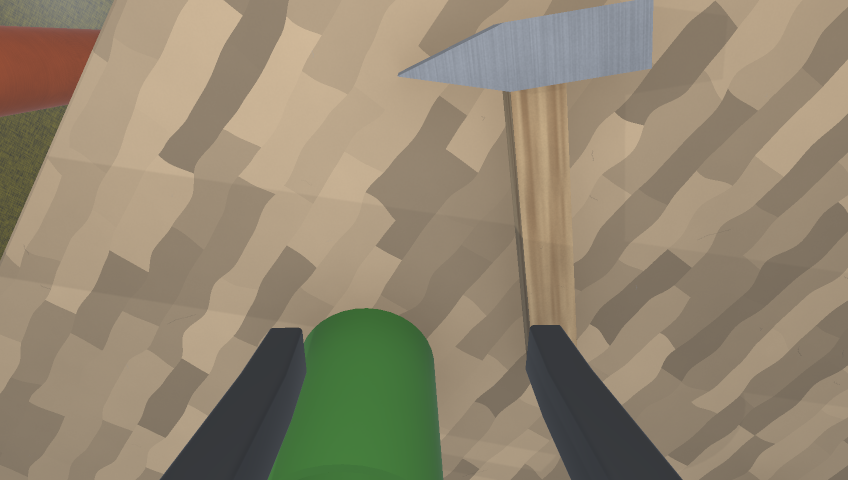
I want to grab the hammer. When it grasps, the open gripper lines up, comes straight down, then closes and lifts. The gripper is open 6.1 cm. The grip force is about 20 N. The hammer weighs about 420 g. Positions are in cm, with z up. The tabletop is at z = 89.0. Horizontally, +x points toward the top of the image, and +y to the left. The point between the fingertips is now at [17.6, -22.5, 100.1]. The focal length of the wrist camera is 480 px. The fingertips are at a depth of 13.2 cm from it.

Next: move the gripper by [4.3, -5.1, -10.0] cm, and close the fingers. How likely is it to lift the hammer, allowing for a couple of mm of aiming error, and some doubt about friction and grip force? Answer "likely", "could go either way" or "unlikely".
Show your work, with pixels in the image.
Open fingertips: [459, 130] and [598, 130]
Their height above the table: 1.1 cm
Way in: clear.
The fingers overlap it by 0.8 cm from their tips.
Width at the pads: 2.3 cm
Once gripped, the pads press on it about 5° from head-on.
Weight: about 420 g
Center of mass: [540, 70], 2.4 cm horizontally from the middle of where it's gripped
The pads can hold that.
Answer: likely

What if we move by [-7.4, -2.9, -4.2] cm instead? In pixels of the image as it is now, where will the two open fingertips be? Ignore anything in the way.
[412, 439] and [558, 436]

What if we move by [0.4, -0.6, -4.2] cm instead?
[344, 272] and [518, 270]
